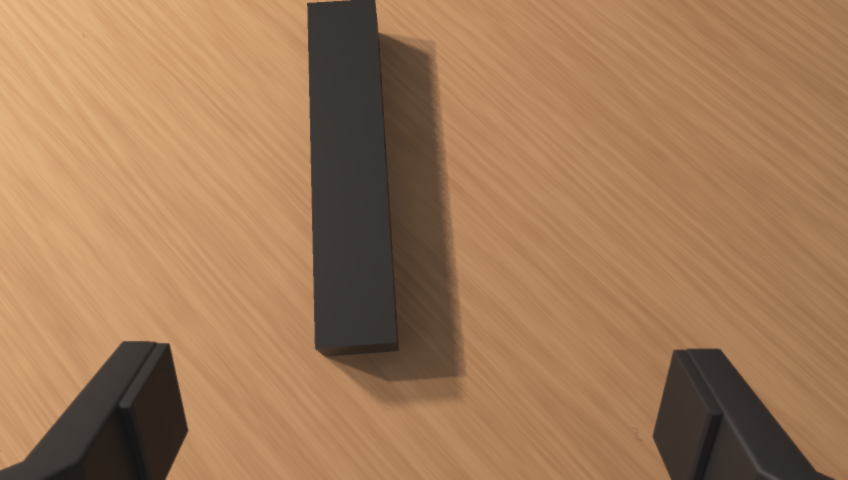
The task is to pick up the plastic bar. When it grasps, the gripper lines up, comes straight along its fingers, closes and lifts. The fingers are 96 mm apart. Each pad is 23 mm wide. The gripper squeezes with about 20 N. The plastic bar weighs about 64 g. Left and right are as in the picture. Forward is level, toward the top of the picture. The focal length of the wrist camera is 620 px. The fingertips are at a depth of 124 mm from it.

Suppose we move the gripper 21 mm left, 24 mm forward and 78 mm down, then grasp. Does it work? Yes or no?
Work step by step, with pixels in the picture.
Open fingertips: [210, 332] and [501, 336]
Their height above the table: 14 mm
Way in: clear.
The fingers overlap it by 8 mm from their tips.
Width at the pads: 26 mm
Once gripped, the pads press on it head-on.
Weight: about 64 g
Center of mass: [351, 169]
The pads can hold that.
Answer: Yes
